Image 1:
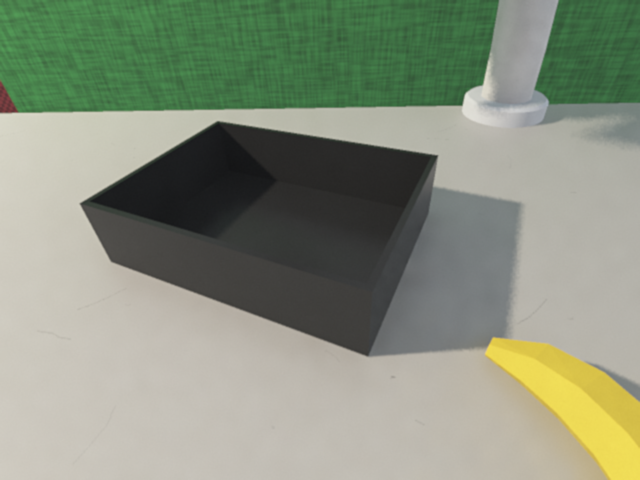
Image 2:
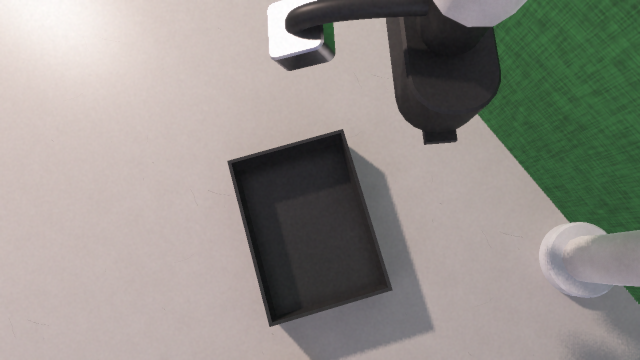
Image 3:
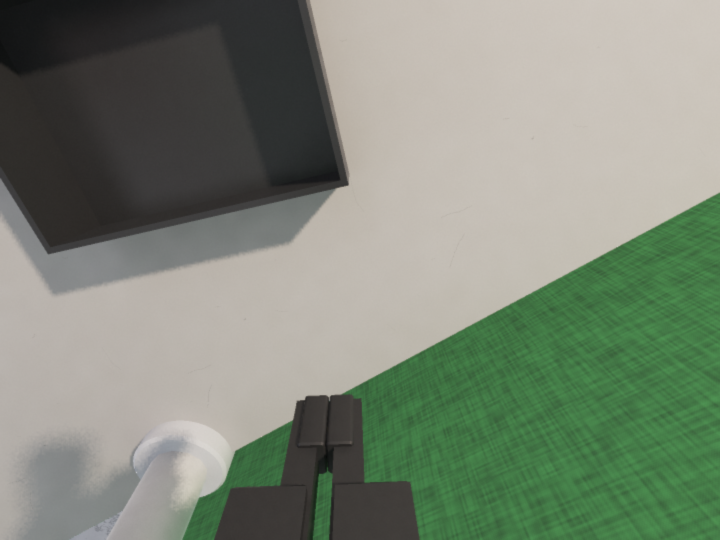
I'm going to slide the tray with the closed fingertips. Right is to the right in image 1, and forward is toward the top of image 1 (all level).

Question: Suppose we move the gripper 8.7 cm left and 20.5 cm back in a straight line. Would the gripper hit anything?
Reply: No.
